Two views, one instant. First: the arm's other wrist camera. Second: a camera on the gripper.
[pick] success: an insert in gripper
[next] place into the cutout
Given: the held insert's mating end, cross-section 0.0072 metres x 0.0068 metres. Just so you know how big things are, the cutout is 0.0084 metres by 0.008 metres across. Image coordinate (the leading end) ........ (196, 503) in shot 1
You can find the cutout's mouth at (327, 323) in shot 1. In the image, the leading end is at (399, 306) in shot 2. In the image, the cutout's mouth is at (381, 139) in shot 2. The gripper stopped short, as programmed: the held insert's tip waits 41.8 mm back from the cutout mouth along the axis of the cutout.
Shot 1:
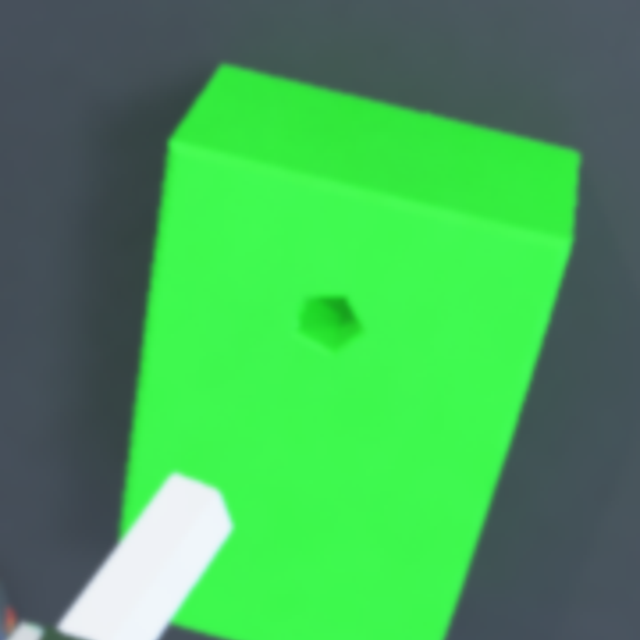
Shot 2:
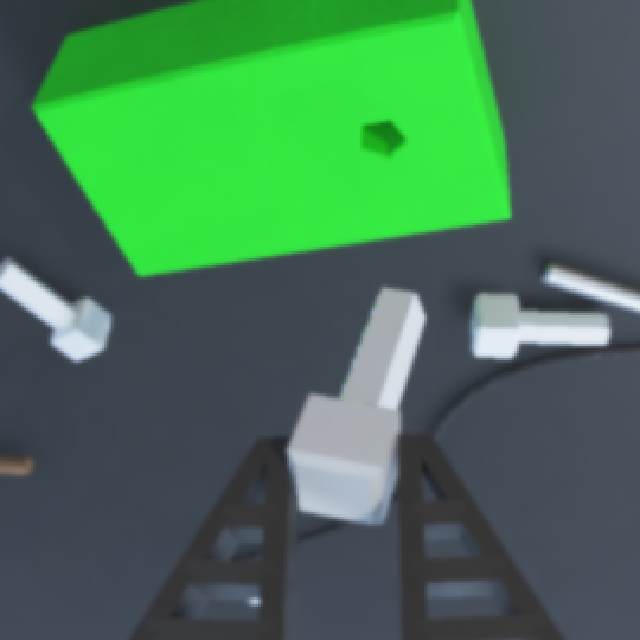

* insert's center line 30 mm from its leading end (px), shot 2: (340, 477)
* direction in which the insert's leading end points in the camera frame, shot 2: [0.24, -0.59, 0.77]
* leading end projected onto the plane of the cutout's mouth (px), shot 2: (405, 112)
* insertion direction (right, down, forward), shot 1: [0.22, -0.43, 0.88]
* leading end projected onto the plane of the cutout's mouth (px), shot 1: (295, 274)
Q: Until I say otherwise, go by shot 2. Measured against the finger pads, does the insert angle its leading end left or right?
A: right
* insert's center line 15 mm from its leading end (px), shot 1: (114, 618)
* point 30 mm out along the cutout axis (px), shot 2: (372, 270)
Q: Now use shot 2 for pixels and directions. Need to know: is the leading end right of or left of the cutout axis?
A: right
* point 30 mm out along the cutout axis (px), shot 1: (268, 482)
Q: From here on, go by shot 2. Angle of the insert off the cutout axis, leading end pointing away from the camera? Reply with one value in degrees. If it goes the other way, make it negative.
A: +9
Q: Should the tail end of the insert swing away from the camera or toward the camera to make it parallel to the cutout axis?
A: away
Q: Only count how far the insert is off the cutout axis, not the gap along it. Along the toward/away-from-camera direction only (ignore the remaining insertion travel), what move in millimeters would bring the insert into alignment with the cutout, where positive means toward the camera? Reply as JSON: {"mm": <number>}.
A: {"mm": -6}
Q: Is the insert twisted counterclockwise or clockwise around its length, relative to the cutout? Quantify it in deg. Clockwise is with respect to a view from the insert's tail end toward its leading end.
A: clockwise, 13°
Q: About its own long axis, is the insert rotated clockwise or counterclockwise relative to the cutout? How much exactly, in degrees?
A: clockwise, 13°
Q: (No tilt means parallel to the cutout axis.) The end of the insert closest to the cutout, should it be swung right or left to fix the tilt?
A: It should be swung left.
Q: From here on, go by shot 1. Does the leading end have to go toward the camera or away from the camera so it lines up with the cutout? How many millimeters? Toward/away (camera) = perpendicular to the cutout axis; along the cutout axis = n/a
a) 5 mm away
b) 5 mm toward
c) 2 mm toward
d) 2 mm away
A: a
